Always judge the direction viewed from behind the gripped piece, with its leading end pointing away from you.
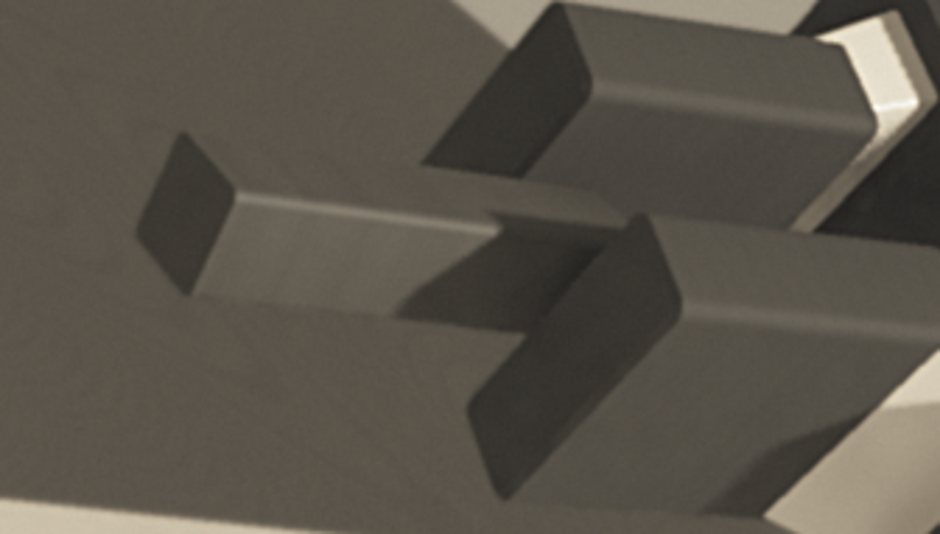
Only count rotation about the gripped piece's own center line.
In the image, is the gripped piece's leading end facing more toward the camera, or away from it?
Toward

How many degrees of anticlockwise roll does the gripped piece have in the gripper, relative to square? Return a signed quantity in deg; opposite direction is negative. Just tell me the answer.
-20
